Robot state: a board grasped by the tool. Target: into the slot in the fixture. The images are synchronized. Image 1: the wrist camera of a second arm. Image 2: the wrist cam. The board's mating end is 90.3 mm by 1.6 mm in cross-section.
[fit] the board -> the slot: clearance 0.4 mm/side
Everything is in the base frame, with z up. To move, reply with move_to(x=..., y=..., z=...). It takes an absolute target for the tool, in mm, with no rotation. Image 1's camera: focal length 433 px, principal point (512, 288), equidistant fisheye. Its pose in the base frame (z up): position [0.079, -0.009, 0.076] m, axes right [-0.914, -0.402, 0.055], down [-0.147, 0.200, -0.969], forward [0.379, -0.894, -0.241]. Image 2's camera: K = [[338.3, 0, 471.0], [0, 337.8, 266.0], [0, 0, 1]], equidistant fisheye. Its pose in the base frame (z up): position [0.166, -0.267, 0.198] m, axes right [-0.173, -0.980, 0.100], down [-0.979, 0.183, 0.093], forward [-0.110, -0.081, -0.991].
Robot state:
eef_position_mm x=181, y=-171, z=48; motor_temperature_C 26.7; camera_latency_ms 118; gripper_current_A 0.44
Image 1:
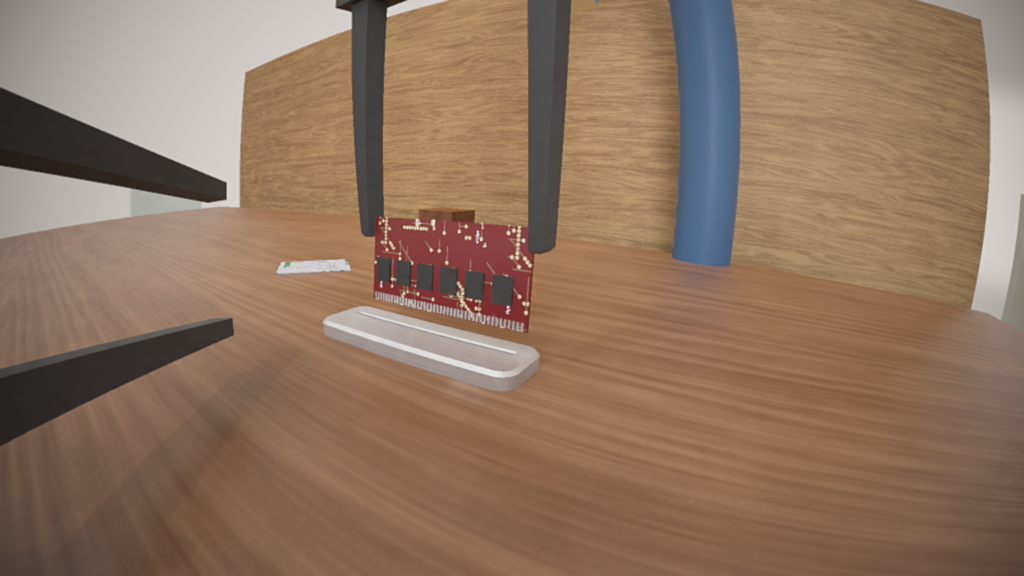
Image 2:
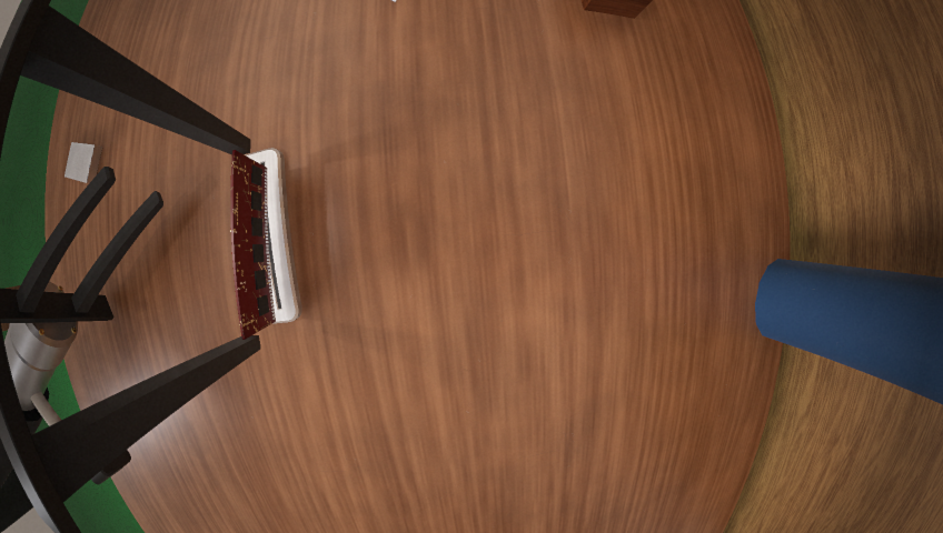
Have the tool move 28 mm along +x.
move_to(x=209, y=-171, z=48)
